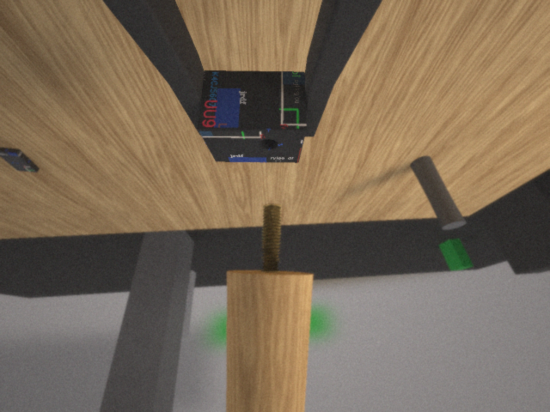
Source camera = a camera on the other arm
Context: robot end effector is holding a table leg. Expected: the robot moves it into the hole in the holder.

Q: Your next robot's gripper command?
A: Move the table leg 0.17 cm left and 0.28 cm away from the camera. Then push it straight in.
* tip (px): (272, 205)
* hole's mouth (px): (268, 144)
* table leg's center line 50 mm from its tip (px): (265, 393)
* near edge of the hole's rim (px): (268, 139)
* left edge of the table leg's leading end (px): (263, 205)
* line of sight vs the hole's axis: 59°
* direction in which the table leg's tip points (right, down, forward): [0.03, -0.97, 0.25]
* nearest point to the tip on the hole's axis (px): (267, 208)
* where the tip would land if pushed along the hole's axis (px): (273, 140)
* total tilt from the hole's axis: 1°
